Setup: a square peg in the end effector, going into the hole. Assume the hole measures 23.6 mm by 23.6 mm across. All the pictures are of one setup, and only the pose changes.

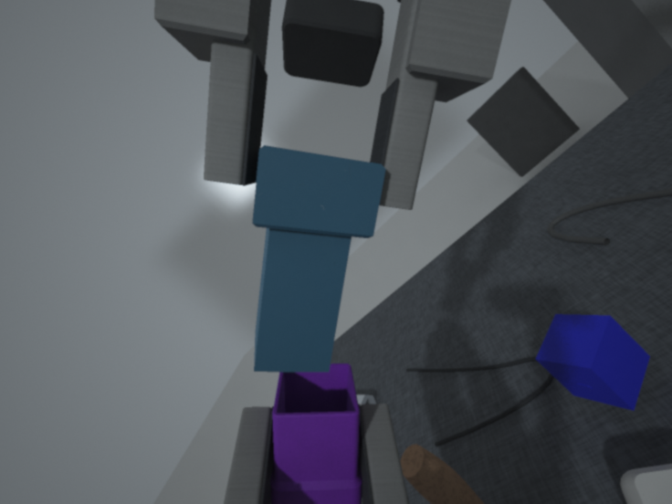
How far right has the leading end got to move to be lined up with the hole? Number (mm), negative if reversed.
9

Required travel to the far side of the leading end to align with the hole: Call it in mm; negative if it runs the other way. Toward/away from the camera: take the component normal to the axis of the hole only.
-1

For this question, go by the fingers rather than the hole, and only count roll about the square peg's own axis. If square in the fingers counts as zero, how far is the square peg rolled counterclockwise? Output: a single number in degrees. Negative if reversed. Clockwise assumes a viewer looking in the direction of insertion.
9.4

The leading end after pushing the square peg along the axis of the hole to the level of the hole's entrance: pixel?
[290, 385]

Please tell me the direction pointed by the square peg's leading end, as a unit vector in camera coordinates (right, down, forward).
[-0.15, 0.96, 0.22]

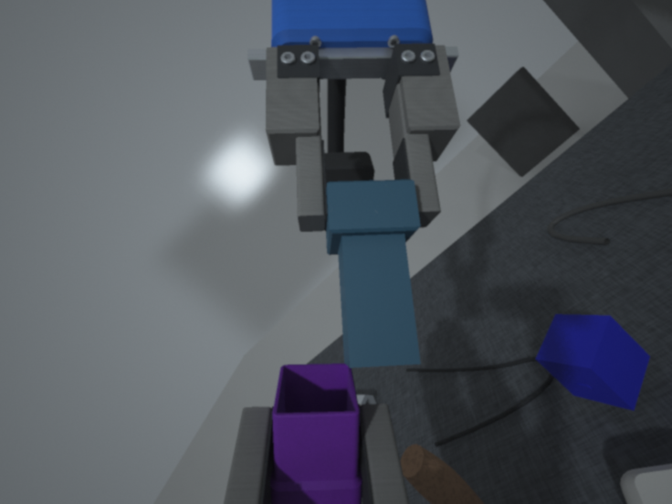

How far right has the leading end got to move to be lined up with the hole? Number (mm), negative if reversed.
-21

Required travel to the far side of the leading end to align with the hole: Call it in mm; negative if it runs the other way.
-6

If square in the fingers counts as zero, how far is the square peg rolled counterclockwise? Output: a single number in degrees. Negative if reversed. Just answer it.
0.0

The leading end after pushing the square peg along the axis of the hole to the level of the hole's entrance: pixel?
[378, 378]

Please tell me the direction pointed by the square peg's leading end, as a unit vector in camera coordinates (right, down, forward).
[0.05, 0.96, -0.29]

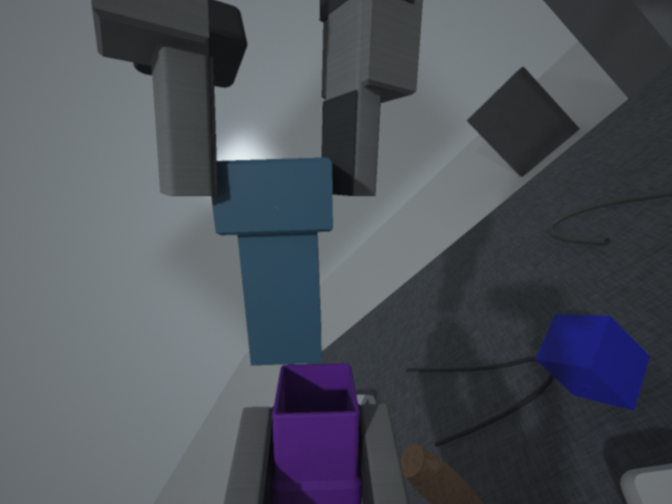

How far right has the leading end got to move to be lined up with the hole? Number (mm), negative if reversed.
9

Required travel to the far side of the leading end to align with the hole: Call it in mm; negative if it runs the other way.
-7

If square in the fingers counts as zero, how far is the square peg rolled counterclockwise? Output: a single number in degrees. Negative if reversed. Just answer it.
-31.6

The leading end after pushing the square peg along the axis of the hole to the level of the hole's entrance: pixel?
[290, 374]

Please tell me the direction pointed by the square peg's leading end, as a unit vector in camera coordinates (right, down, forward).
[0.03, 0.97, 0.25]

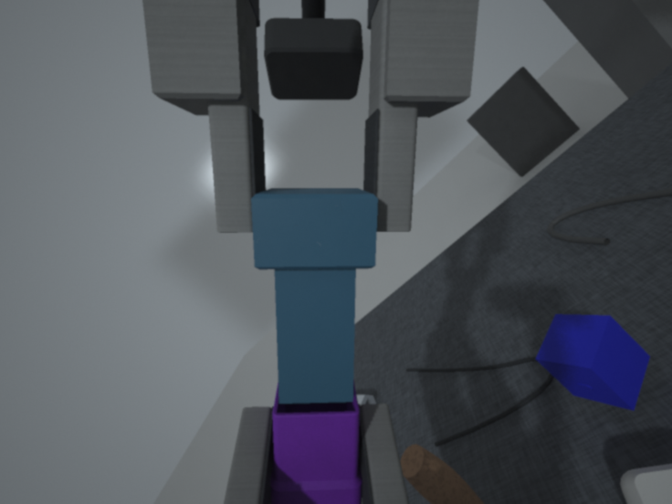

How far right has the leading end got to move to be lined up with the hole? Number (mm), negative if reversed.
0

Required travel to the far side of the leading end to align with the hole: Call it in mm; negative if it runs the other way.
0

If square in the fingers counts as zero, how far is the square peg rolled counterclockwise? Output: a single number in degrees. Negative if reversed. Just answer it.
0.0

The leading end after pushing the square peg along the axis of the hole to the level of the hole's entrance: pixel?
[316, 386]

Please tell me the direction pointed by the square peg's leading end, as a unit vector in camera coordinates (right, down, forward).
[0.00, 0.98, 0.21]

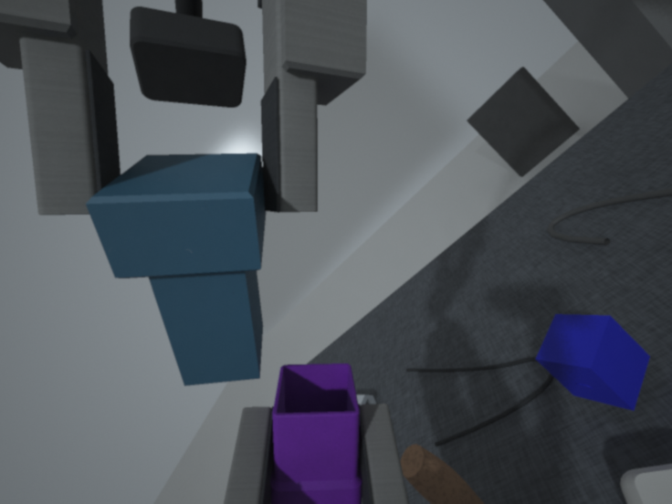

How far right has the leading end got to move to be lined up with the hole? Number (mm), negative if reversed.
28

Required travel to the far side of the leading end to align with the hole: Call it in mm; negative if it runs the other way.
-7

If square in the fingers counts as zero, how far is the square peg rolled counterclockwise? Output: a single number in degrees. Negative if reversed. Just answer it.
-12.7

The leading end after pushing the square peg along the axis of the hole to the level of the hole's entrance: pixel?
[229, 382]

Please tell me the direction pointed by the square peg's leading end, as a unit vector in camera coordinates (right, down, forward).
[-0.02, 0.86, 0.51]

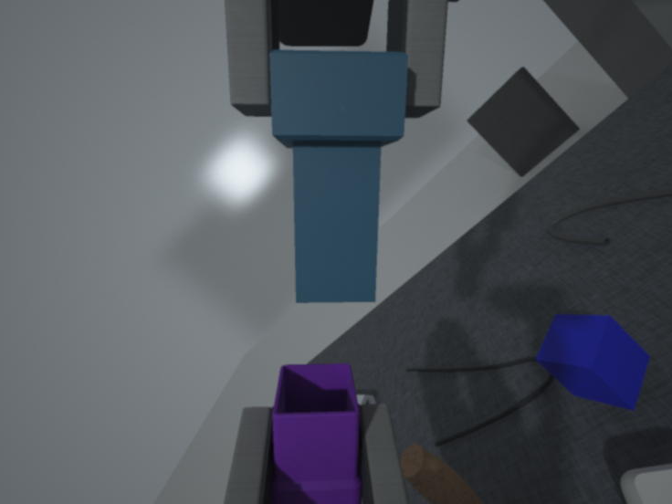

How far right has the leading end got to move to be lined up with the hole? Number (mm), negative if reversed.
-6

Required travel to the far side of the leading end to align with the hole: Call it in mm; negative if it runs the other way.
0

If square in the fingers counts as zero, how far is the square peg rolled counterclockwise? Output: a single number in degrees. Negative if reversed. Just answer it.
0.0

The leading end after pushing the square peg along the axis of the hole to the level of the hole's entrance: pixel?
[332, 386]

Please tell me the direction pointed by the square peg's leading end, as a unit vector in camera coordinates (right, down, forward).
[0.00, 0.98, 0.21]

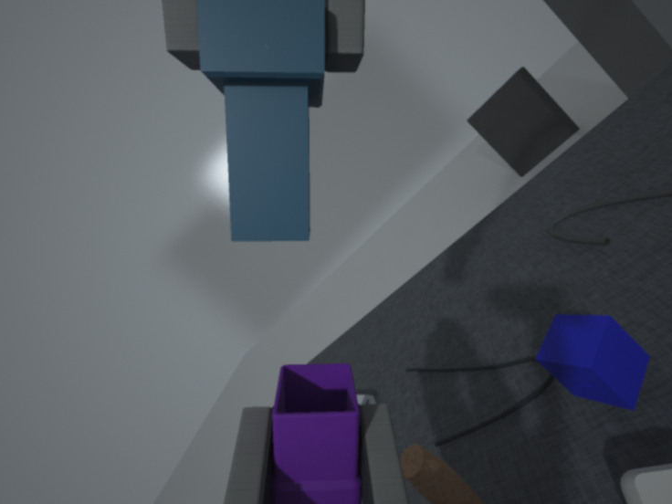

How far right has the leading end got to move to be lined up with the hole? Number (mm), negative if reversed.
12

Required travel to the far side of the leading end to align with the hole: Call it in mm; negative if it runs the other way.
-8

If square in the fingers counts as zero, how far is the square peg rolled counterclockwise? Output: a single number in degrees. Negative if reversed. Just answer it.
0.0

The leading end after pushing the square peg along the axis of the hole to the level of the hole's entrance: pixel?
[279, 374]

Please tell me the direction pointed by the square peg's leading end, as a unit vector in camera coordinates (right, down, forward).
[0.00, 0.99, 0.16]

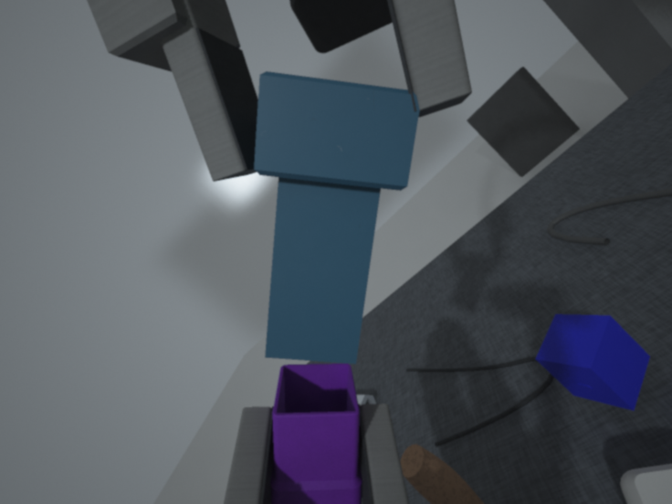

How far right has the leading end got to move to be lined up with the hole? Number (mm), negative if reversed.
1

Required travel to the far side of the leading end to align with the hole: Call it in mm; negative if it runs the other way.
14

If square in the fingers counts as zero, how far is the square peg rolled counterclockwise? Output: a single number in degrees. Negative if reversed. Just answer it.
20.6

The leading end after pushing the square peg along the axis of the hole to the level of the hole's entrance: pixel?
[311, 416]

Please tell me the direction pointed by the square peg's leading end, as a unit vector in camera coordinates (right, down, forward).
[-0.11, 0.97, 0.21]
